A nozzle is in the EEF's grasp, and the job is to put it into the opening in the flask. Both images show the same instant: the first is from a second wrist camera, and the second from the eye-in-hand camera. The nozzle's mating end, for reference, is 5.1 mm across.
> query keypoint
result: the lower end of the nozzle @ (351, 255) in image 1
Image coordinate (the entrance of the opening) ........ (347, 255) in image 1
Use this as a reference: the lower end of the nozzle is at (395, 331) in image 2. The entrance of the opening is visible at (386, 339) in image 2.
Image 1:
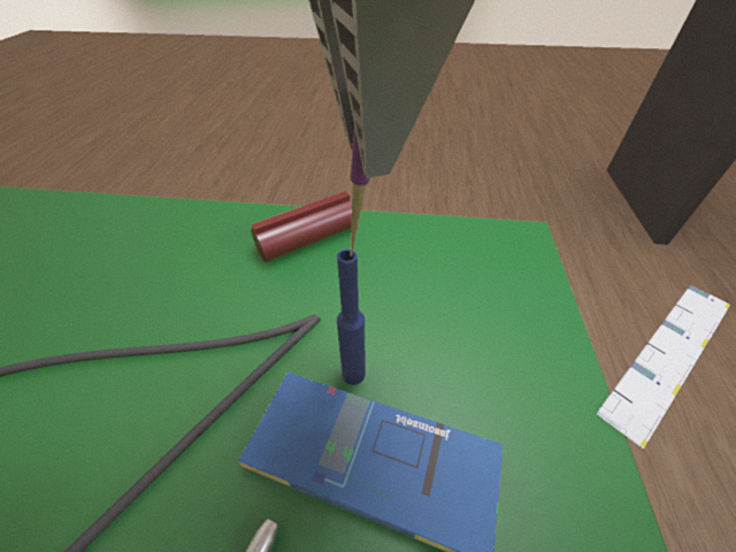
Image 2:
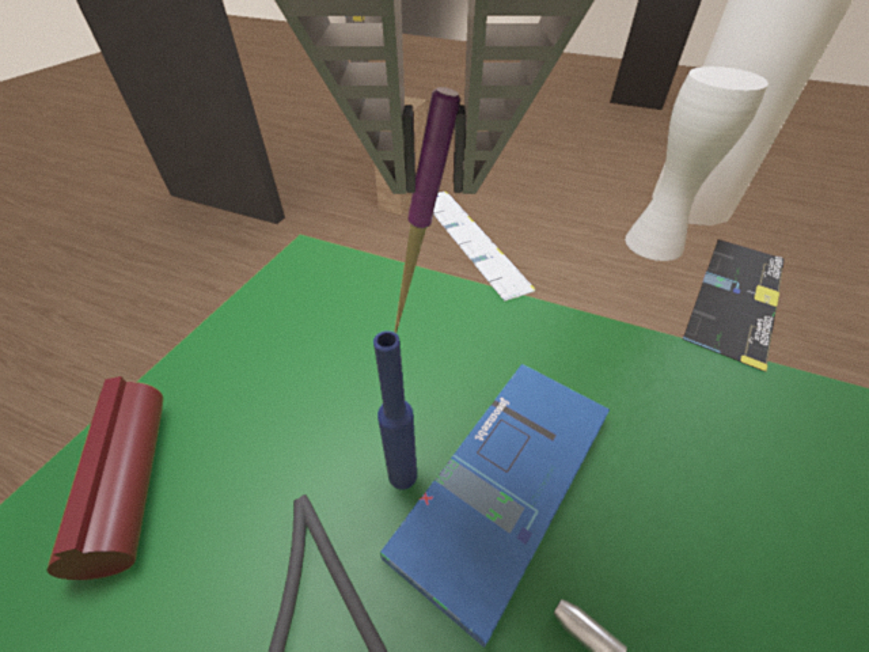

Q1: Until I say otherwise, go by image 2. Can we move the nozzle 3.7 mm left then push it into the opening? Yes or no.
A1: No. Tilt the nozzle's rear end 12° left, pivoting on its lower end. Then make that move, and slide it straight in.
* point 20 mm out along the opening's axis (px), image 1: (345, 222)
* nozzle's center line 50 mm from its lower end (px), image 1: (360, 172)
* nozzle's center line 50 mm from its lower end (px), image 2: (421, 212)
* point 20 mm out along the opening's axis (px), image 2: (381, 300)
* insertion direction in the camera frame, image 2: [0.00, 0.69, 0.72]
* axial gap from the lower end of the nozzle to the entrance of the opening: 3.1 mm
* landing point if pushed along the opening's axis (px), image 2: (396, 337)
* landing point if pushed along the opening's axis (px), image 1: (351, 259)
